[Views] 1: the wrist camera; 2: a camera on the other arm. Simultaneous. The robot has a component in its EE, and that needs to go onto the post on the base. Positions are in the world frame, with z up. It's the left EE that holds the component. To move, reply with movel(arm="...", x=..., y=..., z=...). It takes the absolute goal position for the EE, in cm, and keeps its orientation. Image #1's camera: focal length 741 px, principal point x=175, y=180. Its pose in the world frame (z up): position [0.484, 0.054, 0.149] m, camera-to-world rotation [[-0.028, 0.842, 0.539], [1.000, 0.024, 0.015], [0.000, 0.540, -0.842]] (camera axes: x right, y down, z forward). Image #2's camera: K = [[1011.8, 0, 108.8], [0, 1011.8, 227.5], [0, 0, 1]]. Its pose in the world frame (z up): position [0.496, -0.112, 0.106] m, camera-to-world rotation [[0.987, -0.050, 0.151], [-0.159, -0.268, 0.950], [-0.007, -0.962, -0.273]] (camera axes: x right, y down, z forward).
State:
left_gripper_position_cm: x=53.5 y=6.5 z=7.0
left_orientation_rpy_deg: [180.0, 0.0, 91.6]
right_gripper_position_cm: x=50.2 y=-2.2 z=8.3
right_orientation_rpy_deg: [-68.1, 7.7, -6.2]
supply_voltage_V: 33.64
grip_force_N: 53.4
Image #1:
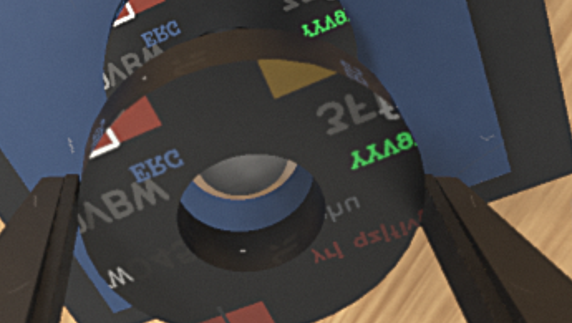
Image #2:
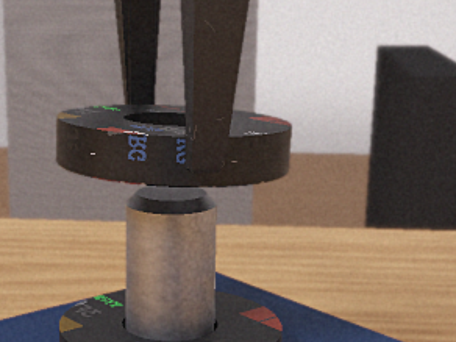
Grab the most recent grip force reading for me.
53.4 N
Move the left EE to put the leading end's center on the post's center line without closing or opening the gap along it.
movel(arm="left", x=53.5, y=6.5, z=7.0)
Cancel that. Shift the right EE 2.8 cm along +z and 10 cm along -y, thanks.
movel(arm="right", x=50.2, y=-12.2, z=11.1)
